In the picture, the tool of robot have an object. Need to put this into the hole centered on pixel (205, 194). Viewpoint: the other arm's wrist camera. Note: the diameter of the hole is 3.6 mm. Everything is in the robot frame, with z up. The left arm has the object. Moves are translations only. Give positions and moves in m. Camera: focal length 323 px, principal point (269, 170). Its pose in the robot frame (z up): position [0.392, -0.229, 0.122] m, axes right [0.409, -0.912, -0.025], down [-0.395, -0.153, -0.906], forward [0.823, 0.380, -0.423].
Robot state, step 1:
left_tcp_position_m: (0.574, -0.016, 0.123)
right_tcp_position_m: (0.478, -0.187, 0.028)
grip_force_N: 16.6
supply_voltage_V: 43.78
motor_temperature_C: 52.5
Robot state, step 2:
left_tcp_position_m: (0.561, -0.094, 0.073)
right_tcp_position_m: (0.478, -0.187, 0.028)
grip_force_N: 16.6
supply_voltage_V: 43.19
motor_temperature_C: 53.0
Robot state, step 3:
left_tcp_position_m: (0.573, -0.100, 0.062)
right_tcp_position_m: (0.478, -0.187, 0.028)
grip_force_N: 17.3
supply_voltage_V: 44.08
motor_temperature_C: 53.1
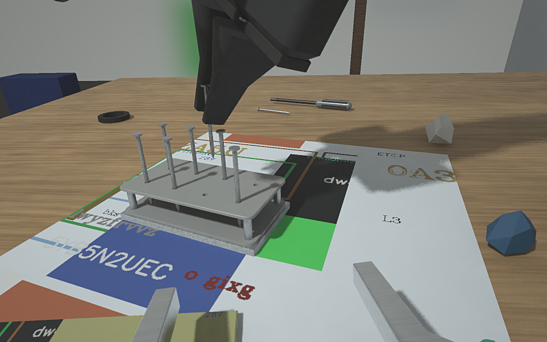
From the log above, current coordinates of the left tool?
(0.573, -0.100, 0.062)
